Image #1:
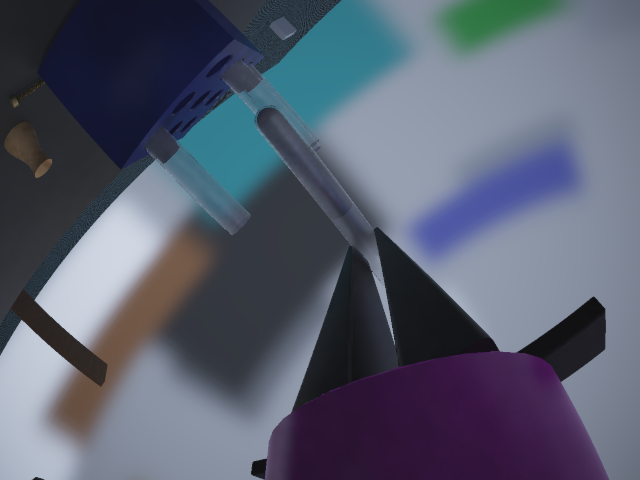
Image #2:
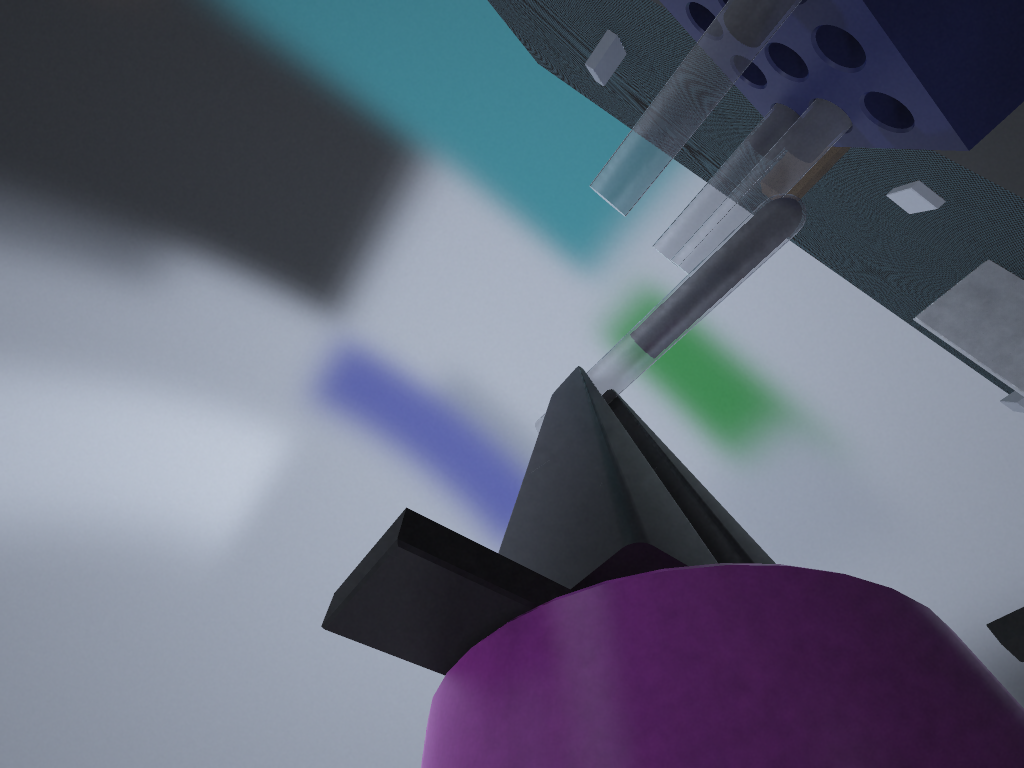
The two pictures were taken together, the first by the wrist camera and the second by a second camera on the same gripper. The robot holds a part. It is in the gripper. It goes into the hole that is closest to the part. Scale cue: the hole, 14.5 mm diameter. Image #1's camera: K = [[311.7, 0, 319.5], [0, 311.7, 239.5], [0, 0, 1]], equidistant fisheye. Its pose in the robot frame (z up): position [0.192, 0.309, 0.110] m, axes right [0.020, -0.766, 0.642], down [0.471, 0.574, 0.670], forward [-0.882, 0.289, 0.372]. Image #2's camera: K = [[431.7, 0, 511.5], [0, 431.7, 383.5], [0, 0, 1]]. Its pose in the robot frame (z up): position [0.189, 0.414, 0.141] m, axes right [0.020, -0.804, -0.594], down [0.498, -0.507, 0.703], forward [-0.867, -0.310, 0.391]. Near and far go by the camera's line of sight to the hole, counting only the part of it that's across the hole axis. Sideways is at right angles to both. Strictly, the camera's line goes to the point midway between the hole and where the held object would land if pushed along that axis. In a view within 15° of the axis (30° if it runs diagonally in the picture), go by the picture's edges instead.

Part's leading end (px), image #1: (260, 108)
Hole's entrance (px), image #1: (219, 67)
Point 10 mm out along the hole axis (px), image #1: (233, 82)
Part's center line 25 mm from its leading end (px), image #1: (294, 151)
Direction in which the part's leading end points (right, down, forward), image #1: [-0.60, -0.70, -0.39]
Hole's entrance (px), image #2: (885, 112)
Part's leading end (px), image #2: (798, 199)
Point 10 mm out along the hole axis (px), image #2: (852, 146)
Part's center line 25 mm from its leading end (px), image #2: (729, 264)
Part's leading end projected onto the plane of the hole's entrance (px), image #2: (882, 114)
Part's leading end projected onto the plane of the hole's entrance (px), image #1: (220, 66)
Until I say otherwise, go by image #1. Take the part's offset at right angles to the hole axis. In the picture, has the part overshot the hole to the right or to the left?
It has overshot to the right.
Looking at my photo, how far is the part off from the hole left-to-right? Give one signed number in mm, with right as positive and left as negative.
+0.6 mm
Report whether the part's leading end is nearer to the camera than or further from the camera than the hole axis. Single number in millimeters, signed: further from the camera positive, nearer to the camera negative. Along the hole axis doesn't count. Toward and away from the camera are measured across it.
1.2
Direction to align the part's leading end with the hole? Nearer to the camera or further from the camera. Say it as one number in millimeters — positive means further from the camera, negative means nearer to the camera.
-1.2
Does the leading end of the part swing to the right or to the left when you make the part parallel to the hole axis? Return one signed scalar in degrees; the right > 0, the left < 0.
-3
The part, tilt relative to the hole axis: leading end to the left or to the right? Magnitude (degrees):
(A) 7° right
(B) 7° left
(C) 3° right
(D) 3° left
C
